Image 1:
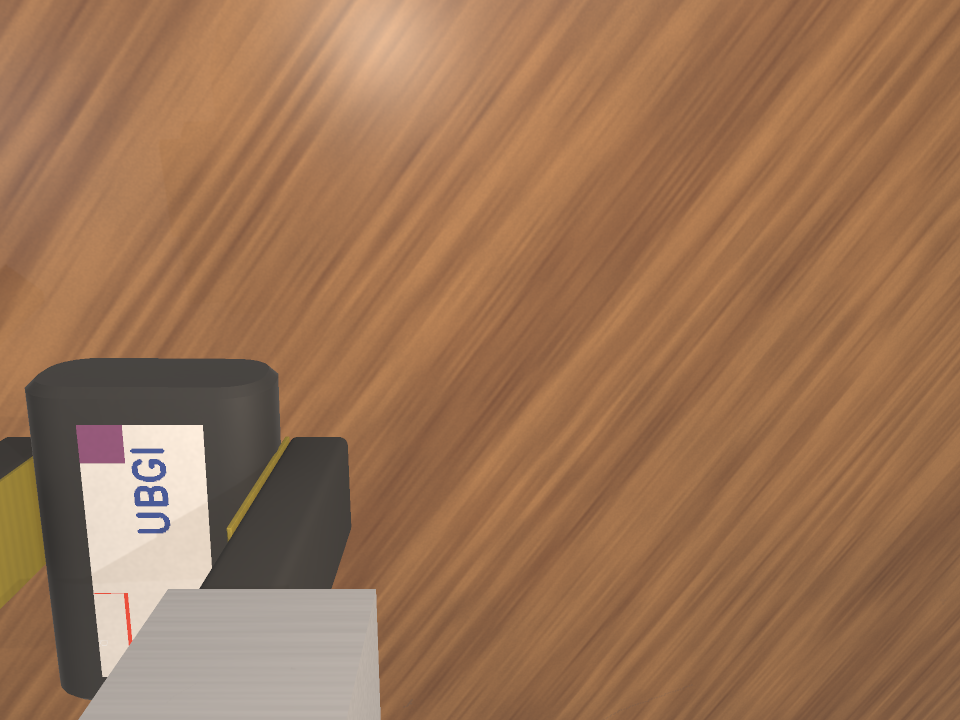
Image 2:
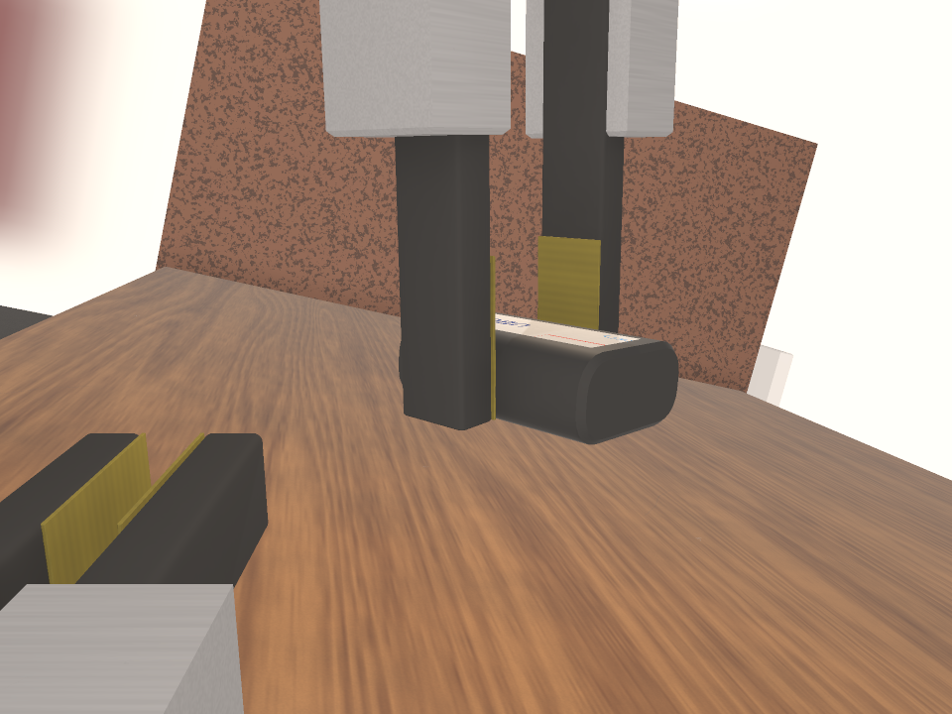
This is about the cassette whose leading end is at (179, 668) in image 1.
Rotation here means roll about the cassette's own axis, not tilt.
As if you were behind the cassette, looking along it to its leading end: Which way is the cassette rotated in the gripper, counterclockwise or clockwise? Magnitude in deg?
Counterclockwise, 4°

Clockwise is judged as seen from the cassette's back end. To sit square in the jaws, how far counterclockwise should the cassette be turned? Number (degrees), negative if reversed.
-4

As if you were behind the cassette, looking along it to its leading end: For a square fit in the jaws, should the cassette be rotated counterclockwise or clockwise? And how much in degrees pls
Clockwise, 4°
